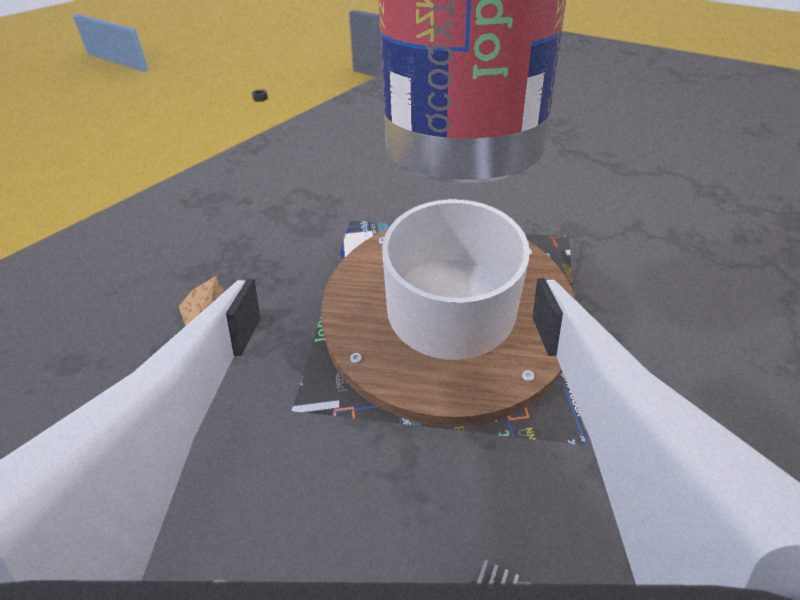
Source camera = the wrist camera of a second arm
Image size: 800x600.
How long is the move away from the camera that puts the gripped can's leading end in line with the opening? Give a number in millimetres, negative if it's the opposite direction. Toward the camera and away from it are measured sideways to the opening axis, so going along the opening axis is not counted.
7.2

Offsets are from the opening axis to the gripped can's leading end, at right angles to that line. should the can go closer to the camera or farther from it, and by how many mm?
farther from the camera, 7.2 mm

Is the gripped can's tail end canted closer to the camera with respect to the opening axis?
No

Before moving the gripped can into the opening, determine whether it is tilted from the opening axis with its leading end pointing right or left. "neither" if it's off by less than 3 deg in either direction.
neither
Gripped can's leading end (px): [464, 150]
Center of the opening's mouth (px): [455, 246]
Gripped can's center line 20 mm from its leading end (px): [466, 89]
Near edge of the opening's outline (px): [451, 297]
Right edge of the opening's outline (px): [523, 250]
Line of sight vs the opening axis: 46 deg
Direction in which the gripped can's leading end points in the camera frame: [0.03, 0.78, 0.62]
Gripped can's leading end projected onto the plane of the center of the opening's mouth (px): [456, 258]
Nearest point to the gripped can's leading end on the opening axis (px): [462, 138]
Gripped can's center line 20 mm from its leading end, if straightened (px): [467, 94]
